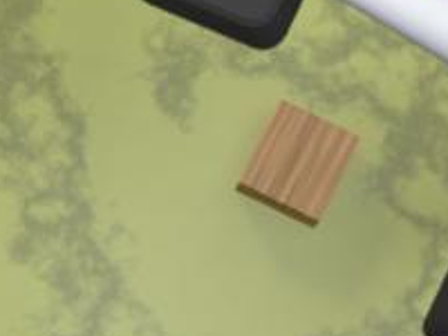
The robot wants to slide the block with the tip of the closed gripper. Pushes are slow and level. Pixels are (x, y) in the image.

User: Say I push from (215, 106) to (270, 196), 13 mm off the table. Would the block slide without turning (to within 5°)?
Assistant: No.
